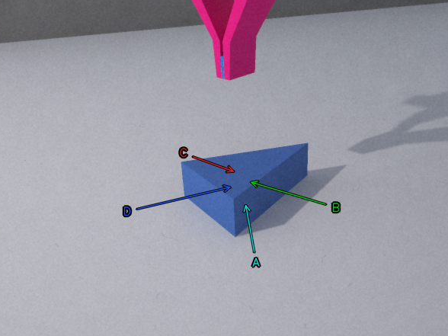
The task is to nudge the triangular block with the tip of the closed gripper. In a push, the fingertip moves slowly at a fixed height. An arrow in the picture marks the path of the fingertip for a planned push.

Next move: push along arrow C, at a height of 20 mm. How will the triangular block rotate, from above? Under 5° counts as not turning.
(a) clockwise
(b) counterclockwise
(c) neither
b
